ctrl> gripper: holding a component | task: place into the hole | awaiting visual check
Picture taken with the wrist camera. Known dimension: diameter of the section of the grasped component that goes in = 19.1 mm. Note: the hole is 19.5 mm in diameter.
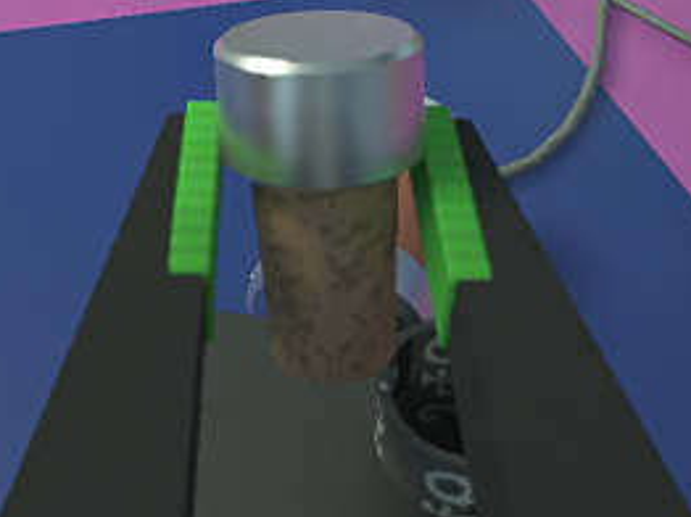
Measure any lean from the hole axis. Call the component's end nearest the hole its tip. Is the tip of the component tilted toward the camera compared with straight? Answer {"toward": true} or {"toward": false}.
{"toward": true}

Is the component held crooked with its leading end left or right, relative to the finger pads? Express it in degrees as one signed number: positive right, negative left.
3.9

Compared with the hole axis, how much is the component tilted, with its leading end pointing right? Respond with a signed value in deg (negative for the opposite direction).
5.9

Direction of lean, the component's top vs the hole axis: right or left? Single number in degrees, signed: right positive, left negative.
-5.9

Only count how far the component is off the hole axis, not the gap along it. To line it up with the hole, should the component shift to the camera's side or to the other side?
the other side

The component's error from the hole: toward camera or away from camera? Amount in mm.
Toward camera, 4 mm.
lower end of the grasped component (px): (332, 345)
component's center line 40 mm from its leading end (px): (317, 58)
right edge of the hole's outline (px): (530, 399)

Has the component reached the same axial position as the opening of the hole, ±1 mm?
no
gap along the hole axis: 10 mm
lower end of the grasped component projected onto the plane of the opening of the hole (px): (331, 393)
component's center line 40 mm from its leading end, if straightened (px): (337, 116)
